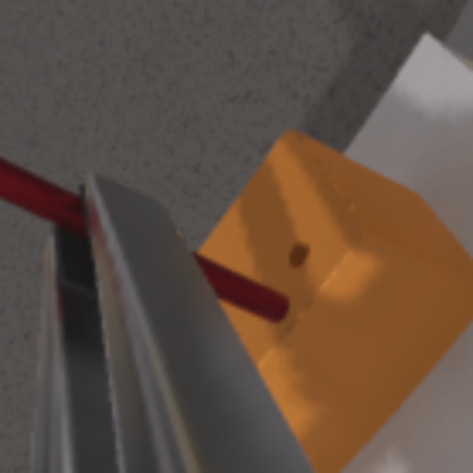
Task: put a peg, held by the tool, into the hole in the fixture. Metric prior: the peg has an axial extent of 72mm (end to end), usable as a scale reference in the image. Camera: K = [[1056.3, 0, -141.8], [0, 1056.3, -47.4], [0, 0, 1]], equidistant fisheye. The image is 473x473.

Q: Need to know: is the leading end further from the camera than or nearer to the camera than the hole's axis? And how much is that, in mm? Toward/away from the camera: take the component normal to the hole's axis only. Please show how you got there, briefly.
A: Leading end at [277, 308], hole at [299, 254]
Gap along the axis ≈ 11.0 mm
Pushed straight in, it lands at [320, 325]
Its miss has a component of 48.7 px nearer to the camera
Scale that way ≈ 3.13 px/mm
Offset = 48.7 / 3.13 = 15.6 mm
Answer: nearer, 15.6 mm
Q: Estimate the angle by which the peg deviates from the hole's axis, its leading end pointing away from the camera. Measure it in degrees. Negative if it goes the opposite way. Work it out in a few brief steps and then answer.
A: Leading end at [277, 308]
50 mm back along its center line: [71, 212]
If it were straight, that would be at [46, 212]
The difference has a component of 19.4 px nearer to the camera
At about 2.57 px/mm, that's 19.4 / 2.57 = 7.5 mm
Its back end leans asin(7.5 / 50) = 9° that way, so its leading end points further from the camera
Answer: +9
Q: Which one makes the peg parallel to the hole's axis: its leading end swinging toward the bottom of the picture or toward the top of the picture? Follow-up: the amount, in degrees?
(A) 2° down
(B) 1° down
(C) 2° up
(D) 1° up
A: C
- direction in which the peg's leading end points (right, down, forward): [0.84, 0.47, 0.28]
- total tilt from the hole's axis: 9°
